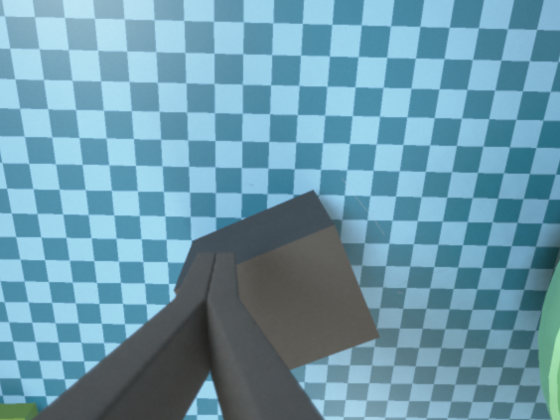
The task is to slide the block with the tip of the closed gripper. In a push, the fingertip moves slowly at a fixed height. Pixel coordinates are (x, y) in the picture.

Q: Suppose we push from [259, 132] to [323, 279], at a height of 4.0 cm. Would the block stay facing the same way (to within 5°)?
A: No.
